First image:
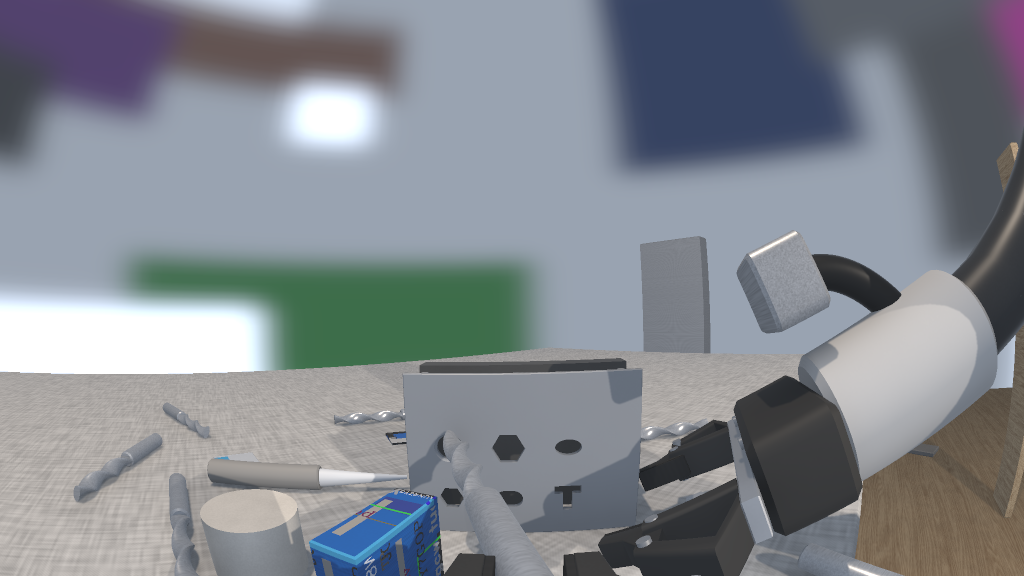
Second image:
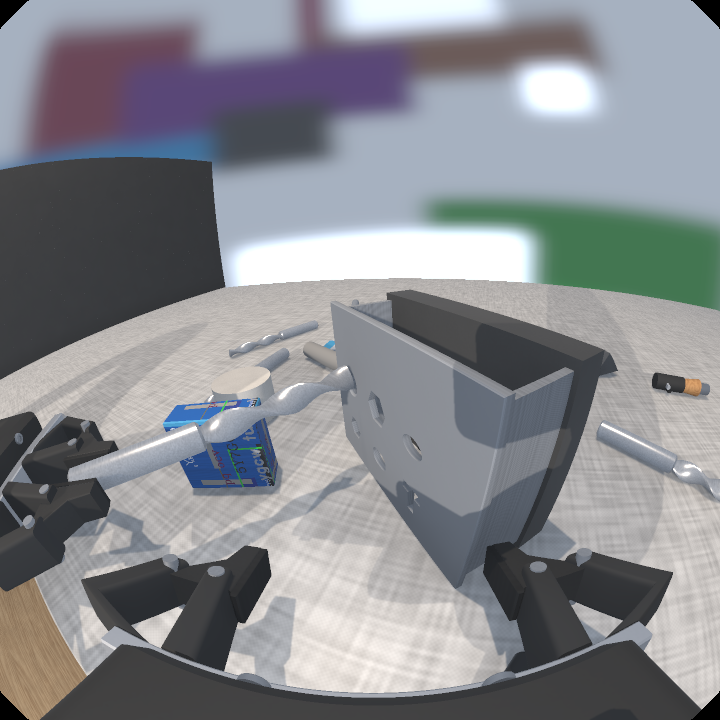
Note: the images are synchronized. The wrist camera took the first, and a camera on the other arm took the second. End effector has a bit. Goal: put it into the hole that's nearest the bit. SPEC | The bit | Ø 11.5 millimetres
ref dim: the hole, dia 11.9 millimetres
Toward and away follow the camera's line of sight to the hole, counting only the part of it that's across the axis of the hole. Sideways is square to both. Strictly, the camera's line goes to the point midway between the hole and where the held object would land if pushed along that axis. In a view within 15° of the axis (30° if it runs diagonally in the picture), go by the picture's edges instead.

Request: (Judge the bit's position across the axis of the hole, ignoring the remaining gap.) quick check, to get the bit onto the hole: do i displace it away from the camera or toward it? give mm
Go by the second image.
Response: away from the camera, 4.4 mm
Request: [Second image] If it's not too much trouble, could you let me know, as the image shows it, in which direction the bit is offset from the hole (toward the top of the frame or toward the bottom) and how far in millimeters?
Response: Toward the top of the frame, 2.8 mm
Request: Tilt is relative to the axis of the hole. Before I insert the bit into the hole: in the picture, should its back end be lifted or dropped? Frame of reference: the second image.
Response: Lifted
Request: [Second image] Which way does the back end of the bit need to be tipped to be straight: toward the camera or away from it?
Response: The back end needs to be tipped away from the camera.
